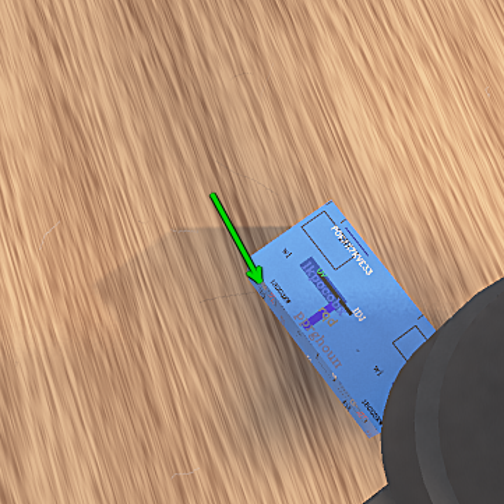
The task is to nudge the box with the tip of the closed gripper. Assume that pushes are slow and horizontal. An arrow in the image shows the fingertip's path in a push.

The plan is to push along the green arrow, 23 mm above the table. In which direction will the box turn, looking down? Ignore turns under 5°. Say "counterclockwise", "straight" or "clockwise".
counterclockwise
